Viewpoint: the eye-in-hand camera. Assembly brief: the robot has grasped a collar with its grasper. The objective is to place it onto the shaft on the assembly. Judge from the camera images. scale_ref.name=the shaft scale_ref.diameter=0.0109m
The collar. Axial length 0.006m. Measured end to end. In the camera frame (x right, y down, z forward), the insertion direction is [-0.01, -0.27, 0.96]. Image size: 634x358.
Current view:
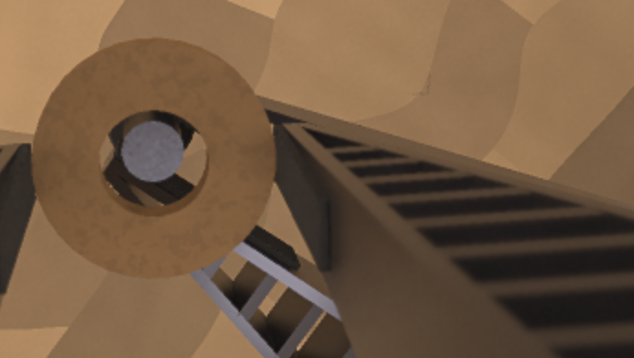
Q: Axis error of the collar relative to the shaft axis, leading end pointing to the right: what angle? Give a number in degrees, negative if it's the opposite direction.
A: 0
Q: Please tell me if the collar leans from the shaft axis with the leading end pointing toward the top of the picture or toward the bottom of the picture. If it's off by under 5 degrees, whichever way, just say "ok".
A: ok
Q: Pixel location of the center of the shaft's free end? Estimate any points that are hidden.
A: [152, 151]
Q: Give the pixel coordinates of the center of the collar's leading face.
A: [153, 155]
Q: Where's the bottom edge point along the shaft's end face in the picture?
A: [152, 181]
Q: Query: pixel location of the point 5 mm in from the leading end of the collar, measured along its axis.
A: [153, 163]
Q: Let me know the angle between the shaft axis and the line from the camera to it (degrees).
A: 15
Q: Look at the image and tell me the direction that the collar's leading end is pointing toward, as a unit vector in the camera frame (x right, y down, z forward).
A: [-0.01, -0.27, 0.96]
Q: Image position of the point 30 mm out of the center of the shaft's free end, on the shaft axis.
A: [156, 203]
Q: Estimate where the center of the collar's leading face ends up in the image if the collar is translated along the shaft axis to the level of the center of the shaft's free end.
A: [152, 151]
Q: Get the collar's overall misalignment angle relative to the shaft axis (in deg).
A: 0
